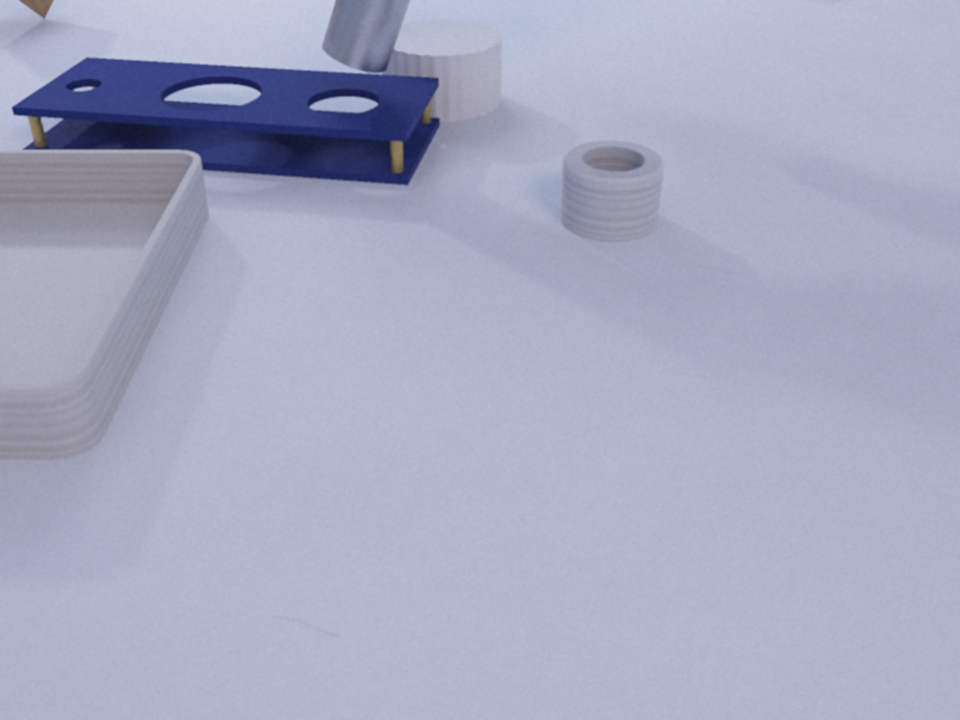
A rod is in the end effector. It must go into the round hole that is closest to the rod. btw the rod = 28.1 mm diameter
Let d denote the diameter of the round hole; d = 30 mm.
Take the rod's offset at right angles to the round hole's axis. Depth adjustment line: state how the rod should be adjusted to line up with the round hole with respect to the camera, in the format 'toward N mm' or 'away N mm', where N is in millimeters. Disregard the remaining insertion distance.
toward 8 mm
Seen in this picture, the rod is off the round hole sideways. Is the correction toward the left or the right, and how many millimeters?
Toward the left, 6 mm
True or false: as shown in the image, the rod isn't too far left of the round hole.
True
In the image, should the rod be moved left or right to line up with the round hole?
Left
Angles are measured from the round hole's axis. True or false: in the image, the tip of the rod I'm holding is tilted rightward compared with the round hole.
False
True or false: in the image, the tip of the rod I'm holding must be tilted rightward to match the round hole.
True
